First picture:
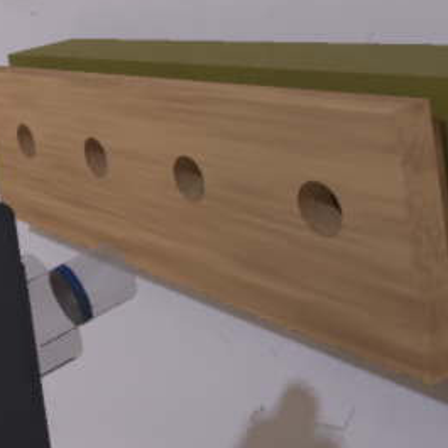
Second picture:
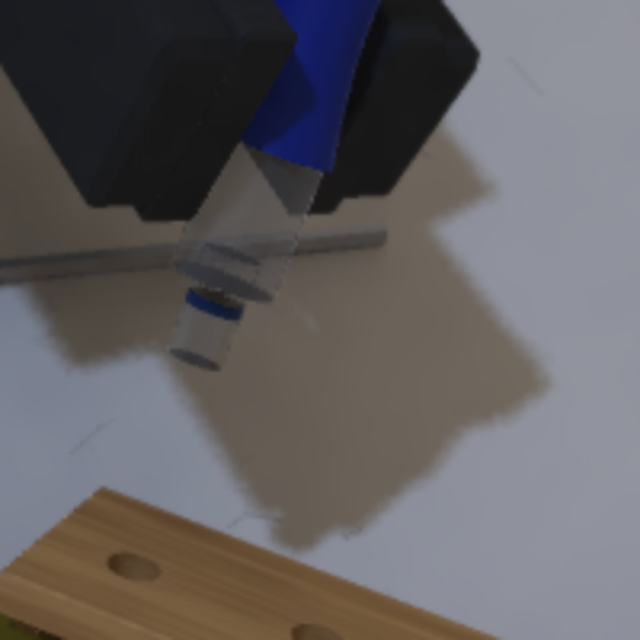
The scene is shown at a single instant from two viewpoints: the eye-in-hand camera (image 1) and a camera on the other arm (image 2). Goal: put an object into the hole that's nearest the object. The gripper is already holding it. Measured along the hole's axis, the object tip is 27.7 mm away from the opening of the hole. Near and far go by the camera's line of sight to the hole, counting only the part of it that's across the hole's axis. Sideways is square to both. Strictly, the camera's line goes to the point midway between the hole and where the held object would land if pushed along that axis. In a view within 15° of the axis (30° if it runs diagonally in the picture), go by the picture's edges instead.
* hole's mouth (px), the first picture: (319, 209)
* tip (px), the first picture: (119, 269)
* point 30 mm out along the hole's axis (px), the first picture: (111, 285)
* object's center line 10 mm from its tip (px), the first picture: (42, 309)
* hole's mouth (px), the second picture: (133, 566)
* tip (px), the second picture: (194, 359)
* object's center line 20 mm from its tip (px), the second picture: (260, 177)
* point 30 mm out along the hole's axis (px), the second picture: (189, 334)
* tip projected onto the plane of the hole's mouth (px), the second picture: (142, 573)
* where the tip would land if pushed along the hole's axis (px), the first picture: (309, 201)
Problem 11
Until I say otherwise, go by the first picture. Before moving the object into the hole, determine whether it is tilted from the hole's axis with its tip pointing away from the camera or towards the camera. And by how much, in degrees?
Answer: 7 degrees towards
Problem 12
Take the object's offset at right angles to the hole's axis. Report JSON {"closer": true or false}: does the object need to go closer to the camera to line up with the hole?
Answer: {"closer": true}
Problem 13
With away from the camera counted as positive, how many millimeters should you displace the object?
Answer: -1.1 mm
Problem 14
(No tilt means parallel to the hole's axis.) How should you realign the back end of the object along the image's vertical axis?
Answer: Tilt it up
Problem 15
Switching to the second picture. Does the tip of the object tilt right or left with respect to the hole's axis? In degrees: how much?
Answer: 6 degrees left
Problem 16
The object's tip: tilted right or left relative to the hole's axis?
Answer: left
